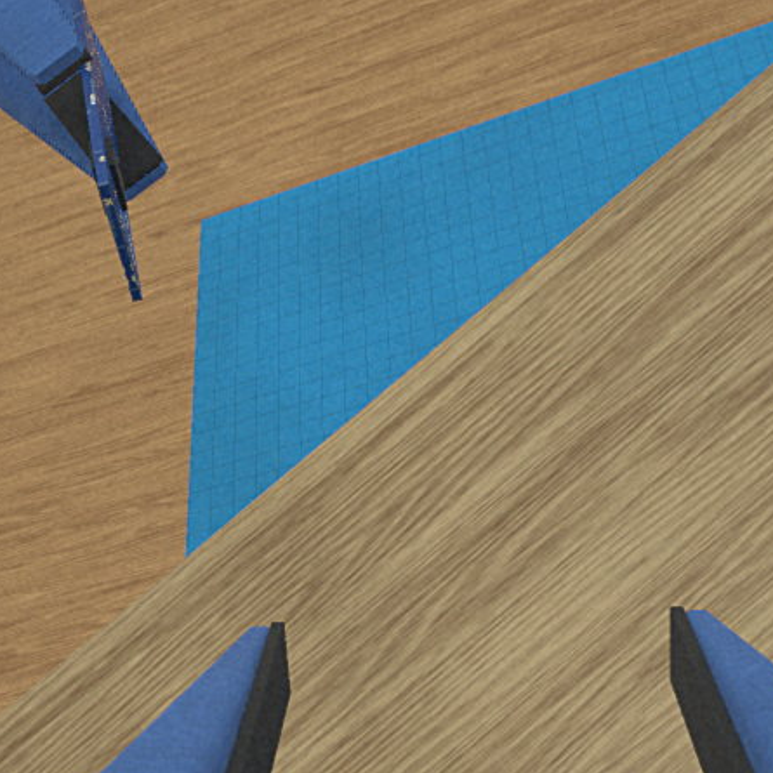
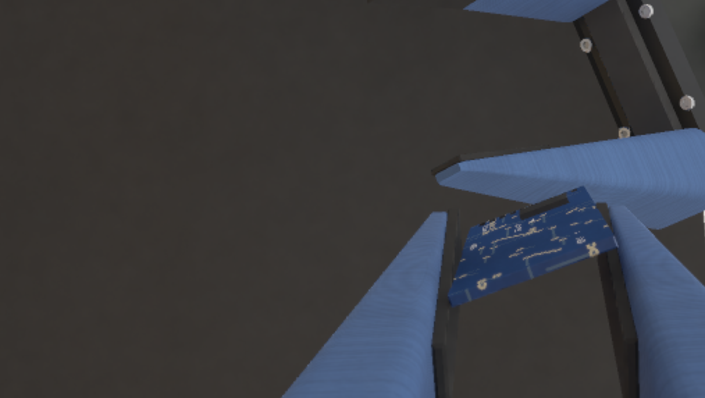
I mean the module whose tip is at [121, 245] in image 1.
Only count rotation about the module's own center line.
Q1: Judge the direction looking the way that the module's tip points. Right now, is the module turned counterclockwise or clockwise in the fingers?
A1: counterclockwise
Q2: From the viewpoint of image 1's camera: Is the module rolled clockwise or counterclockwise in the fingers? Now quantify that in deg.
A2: clockwise, 18 deg
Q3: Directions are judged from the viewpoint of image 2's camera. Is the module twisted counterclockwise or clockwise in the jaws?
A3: counterclockwise
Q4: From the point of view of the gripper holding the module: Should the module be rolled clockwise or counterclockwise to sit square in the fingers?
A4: clockwise
